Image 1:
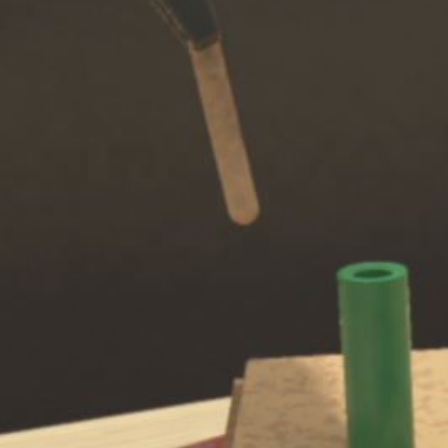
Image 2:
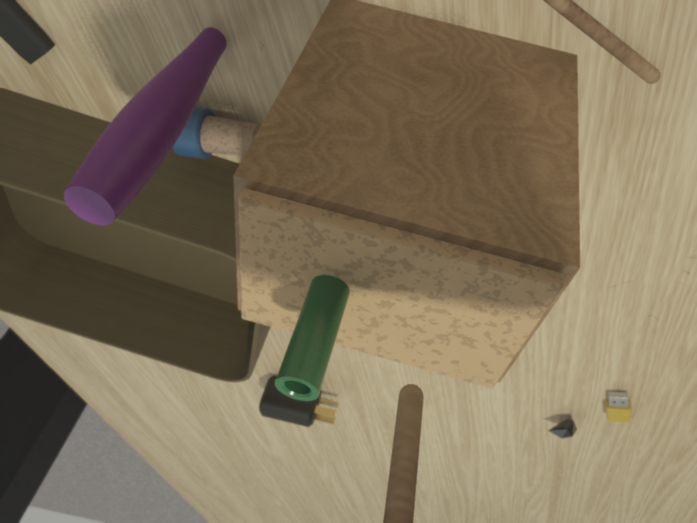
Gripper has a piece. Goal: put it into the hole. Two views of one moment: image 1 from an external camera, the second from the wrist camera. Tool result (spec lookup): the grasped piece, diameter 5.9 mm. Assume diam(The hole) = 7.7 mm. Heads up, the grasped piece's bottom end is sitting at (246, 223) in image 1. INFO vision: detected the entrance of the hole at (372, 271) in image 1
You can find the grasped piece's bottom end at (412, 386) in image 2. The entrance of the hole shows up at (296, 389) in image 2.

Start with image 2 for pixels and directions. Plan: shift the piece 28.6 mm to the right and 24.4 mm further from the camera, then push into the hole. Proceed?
No. That move goes the wrong way. Tilt the piece's rear end 3 degrees to the left and 10 degrees further from the camera, pivoting on its tip. Shift the piece 28.6 mm to the left and 24.4 mm further from the camera. Then slide it straight in.

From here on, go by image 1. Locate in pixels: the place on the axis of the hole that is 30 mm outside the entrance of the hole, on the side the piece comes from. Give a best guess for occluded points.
(364, 112)

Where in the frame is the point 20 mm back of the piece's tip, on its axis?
(223, 125)

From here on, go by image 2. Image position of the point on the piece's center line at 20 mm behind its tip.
(404, 461)

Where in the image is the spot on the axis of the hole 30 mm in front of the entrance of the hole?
(261, 495)

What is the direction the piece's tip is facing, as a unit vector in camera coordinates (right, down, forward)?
[0.16, -0.64, 0.75]

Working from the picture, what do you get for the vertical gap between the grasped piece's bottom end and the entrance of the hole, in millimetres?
3.2

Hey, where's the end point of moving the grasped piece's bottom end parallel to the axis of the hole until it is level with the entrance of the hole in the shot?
(414, 375)

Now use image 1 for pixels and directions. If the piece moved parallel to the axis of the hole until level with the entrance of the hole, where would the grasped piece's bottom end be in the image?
(247, 238)
